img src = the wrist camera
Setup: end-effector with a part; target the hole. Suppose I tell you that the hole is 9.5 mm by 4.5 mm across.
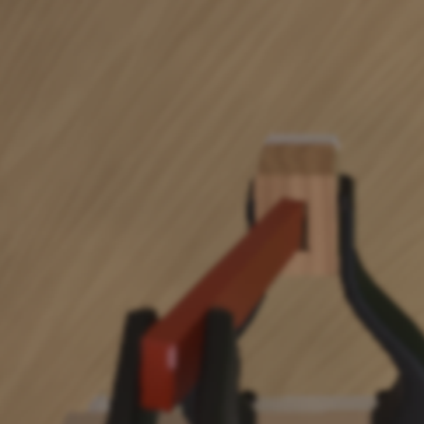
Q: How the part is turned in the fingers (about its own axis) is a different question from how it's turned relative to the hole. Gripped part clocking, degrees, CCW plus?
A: -8°
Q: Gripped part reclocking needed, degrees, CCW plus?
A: +8°
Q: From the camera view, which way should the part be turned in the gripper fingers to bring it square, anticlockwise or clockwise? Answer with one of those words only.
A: anticlockwise
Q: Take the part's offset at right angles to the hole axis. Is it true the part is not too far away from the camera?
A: Yes
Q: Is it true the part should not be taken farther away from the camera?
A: No
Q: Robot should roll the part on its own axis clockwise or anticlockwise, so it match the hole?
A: anticlockwise
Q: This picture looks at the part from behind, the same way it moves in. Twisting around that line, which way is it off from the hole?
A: Clockwise.
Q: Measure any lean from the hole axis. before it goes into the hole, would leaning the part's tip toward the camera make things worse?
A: no
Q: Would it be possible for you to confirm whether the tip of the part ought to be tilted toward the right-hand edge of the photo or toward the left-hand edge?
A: It ought to be tilted toward the left-hand edge.
